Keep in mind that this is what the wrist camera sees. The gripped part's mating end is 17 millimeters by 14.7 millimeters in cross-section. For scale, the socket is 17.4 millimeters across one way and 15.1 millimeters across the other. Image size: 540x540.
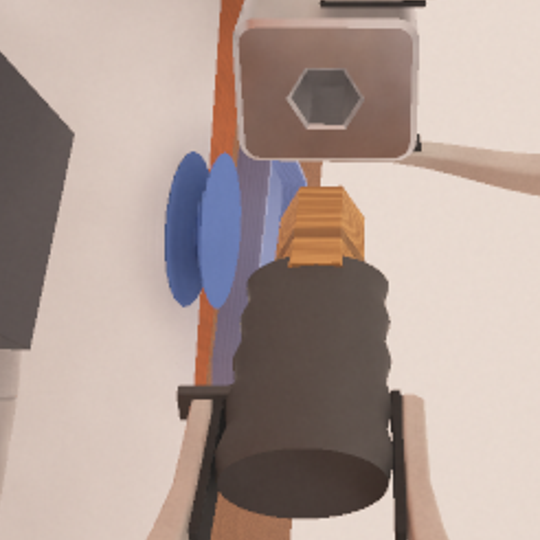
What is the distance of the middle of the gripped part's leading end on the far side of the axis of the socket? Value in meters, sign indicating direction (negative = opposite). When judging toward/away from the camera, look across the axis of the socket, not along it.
0.0020

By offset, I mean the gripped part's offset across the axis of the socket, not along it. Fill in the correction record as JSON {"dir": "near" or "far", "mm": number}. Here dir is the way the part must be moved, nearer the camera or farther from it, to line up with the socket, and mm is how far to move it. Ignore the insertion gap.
{"dir": "near", "mm": 2.0}
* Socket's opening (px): (325,99)
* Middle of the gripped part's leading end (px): (322,216)
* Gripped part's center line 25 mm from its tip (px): (317,289)
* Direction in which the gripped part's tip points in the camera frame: [0.01, -0.46, 0.89]
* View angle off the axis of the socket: 25°
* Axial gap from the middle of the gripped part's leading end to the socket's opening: 0.0523 m
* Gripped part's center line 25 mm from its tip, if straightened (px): (317,289)
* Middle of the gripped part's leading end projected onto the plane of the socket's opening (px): (331,107)
